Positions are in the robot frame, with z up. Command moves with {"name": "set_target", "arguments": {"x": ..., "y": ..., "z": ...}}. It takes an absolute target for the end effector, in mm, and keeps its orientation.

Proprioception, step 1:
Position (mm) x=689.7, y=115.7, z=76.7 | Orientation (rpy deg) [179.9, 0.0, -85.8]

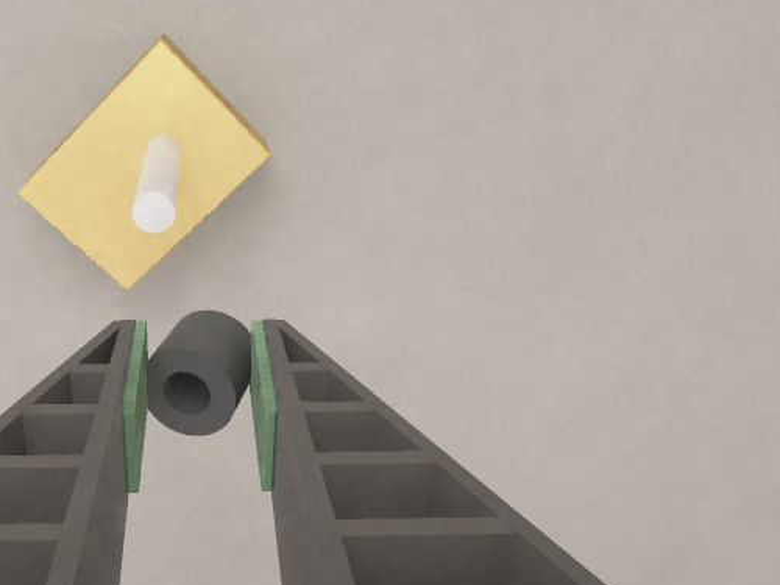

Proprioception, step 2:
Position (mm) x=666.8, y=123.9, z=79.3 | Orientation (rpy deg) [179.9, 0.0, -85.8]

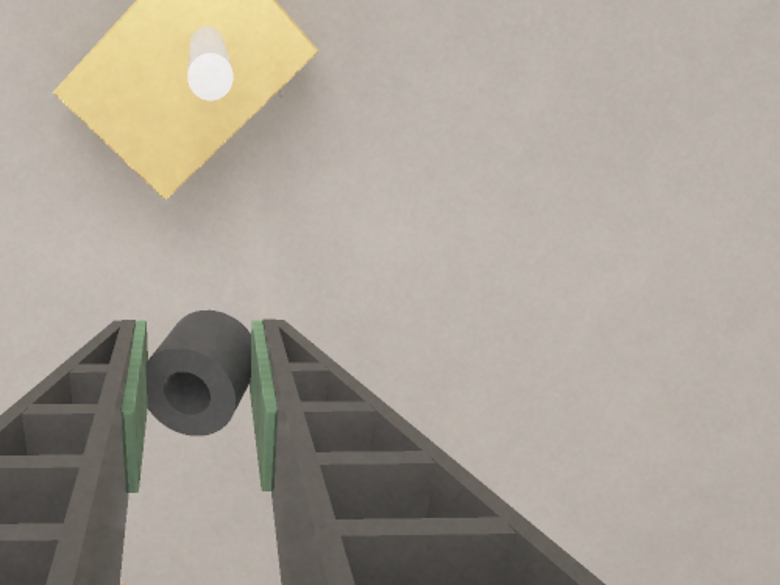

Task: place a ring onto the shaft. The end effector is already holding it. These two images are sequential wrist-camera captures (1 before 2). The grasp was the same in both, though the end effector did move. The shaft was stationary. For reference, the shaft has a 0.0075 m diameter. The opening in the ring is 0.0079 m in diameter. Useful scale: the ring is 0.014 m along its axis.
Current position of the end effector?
x=666.8, y=123.9, z=79.3
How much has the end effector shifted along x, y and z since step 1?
x=-22.9, y=8.2, z=2.6
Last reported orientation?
[179.9, 0.0, -85.8]
